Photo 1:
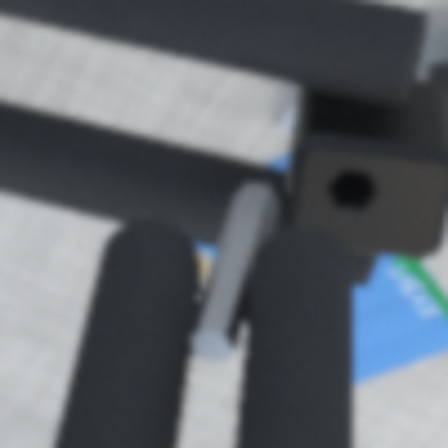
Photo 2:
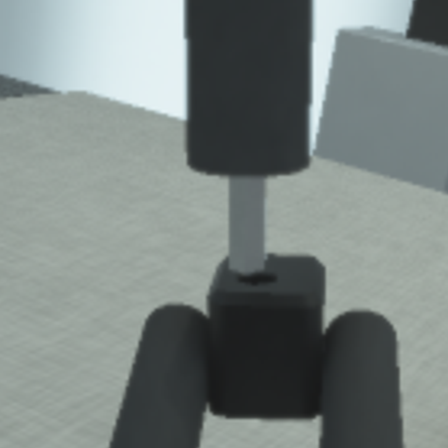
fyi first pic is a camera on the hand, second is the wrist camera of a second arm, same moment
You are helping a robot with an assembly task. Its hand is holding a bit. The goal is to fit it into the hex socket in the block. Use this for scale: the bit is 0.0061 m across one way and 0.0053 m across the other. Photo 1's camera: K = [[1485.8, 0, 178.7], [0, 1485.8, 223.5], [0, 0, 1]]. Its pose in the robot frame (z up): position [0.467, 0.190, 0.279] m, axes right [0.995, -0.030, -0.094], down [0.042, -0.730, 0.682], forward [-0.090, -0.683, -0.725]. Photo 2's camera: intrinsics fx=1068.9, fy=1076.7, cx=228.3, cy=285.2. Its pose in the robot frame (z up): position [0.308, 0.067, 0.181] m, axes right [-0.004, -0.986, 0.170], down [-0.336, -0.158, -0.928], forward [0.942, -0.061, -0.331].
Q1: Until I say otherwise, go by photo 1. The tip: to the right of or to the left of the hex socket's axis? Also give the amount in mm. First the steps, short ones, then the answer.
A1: Tip at (257, 199), hex socket at (352, 190)
Gap along the axis ≈ 6.1 mm
Pushed straight in, it lands at (260, 175)
Its miss has a component of 92.8 px to the left
Scale that way ≈ 7.26 px/mm
Offset = 92.8 / 7.26 = 12.8 mm
So: Left, 12.8 mm

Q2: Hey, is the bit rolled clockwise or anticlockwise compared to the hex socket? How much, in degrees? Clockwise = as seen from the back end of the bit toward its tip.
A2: 0°

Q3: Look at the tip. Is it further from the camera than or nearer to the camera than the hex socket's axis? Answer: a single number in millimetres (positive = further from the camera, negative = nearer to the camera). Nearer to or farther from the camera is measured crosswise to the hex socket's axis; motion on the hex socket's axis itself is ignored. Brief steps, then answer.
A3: Photo 1: tip at (257, 199), hex socket at (352, 190)
Photo 2: tip at (246, 267), hex socket at (256, 277)
Let g be the gap along the axis, d the offset away from photo 1's camera, and s the offset to the right in photo 1
s ≈ -12.8 mm
In photo 1 it looks 1.1 mm out along the axis: 0.53 g + 0.85 d + 0.05 s = 1.1
In photo 2 it looks 1.5 mm out along the axis: 0.94 g + 0.01 d + 0.33 s = 1.5
Solving: g = 6.1 mm, d = -1.8 mm
So: -1.8
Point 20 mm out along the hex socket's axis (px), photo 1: (351, 274)
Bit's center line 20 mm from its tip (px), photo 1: (230, 284)
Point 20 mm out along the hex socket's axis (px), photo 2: (257, 155)
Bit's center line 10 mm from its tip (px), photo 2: (247, 204)
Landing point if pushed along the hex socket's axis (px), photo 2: (246, 305)
